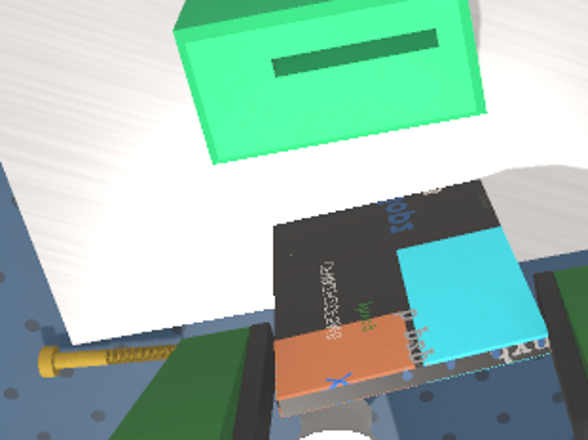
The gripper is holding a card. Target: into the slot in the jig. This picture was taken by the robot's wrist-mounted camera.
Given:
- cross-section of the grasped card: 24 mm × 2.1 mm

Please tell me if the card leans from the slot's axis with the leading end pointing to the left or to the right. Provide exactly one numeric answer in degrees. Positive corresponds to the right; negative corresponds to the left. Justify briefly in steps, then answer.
Leading end at [378, 208]
30 mm back along its center line: [413, 363]
If it were straight, that would be at [387, 383]
The difference has a component of 26.1 px to the right
At about 11.42 px/mm, that's 26.1 / 11.42 = 2.3 mm
Its tail end leans asin(2.3 / 30) = 4° that way, so its leading end points to the left
Final answer: -4
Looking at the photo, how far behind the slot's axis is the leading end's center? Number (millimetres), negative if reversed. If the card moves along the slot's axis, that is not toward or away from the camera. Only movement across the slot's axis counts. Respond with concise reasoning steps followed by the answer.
Leading end at [378, 208], slot at [355, 53]
Gap along the axis ≈ 42.6 mm
Pushed straight in, it lands at [371, 64]
Its miss has a component of 11.6 px away from the viewer
Scale that way ≈ 6.18 px/mm
Offset = 11.6 / 6.18 = 1.9 mm
Final answer: 1.9
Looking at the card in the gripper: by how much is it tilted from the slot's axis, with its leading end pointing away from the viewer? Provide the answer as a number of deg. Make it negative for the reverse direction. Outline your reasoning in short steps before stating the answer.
Leading end at [378, 208]
30 mm back along its center line: [413, 363]
If it were straight, that would be at [387, 383]
The difference has a component of 17.6 px toward the viewer
At about 9.15 px/mm, that's 17.6 / 9.15 = 1.9 mm
Its tail end leans asin(1.9 / 30) = 4° that way, so its leading end points away from the viewer
Final answer: 4
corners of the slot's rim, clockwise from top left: [270, 59], [435, 28], [439, 46], [275, 77]
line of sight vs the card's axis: 27 degrees
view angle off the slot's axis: 22 degrees
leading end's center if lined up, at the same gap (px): [357, 195]
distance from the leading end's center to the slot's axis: 3.0 mm
